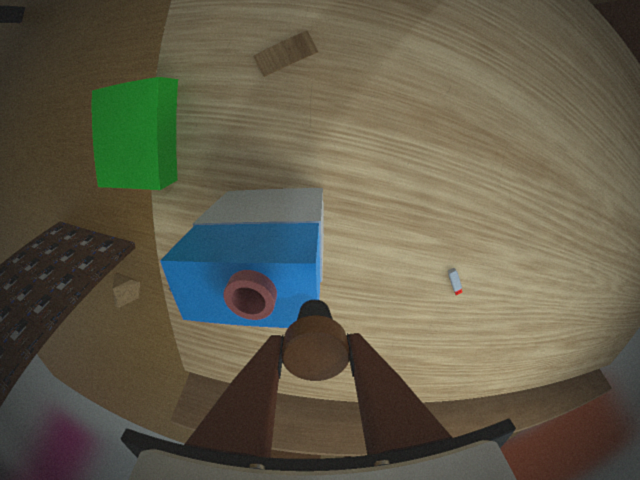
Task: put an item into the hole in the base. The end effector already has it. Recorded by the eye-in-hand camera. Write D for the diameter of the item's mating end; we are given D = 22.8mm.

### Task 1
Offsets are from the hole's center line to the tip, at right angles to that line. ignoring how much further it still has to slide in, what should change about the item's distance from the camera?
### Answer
make it farther
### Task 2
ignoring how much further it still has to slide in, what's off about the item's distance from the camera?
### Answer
it's too close
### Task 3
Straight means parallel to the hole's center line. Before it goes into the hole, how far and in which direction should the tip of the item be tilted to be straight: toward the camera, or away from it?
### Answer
11° toward the camera
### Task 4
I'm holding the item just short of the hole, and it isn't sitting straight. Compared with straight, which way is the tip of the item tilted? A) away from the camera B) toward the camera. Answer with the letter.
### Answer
A
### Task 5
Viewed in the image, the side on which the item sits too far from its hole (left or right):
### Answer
Right
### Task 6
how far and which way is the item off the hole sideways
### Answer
42 mm right
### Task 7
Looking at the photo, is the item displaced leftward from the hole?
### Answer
No
